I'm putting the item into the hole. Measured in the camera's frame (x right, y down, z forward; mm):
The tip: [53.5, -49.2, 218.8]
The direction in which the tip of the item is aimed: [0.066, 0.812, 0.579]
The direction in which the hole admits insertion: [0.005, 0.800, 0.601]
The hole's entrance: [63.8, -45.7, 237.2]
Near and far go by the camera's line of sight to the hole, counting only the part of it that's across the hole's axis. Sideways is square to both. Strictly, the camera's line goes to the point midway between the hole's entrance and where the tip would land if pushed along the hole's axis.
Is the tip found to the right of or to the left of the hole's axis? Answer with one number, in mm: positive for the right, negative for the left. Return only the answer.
-6.5
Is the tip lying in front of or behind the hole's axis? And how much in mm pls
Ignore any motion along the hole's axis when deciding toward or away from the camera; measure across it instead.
In front, 14.9 mm
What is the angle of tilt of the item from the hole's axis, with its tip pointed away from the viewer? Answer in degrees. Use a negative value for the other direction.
0
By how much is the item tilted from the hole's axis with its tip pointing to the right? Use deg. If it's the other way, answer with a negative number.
4
